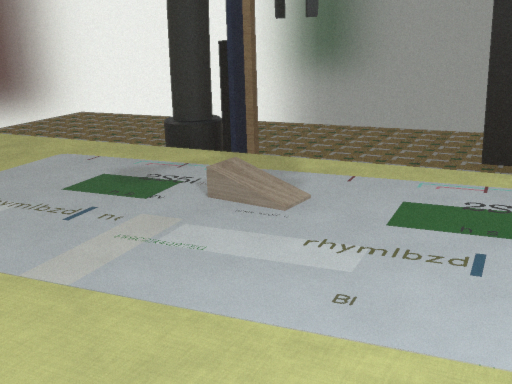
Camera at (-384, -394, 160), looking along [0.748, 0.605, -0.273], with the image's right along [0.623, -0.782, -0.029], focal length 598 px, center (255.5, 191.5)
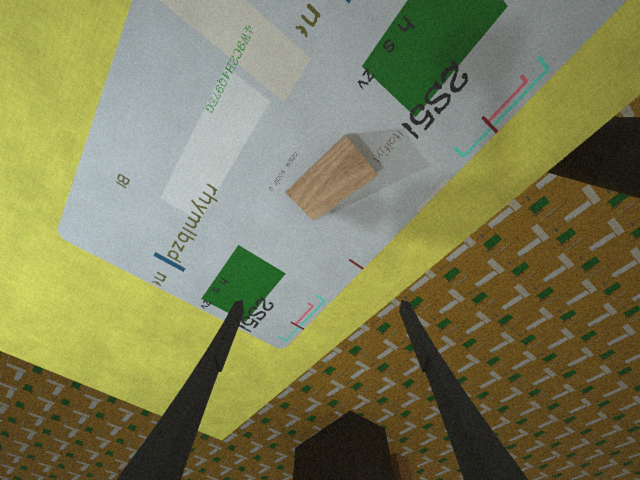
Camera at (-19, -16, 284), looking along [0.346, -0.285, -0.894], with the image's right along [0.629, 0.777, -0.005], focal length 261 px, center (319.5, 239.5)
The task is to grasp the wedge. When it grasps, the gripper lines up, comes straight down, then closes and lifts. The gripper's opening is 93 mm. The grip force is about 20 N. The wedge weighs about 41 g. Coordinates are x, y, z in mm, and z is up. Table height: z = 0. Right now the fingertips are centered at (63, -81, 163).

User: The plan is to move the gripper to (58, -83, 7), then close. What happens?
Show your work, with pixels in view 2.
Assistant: Open fingertips: (276, 210) and (359, 210)
Their height above the table: 7 mm
Way in: clear.
The fingers overlap it by 5 mm from their tips.
They meet a corner or a slope.
That's too steep for friction to hold.
Answer: It slips out of the fingers as they lift.

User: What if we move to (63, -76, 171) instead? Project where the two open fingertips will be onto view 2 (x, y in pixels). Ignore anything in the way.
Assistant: (246, 311) and (411, 311)

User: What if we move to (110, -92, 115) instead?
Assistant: (291, 307) and (403, 307)
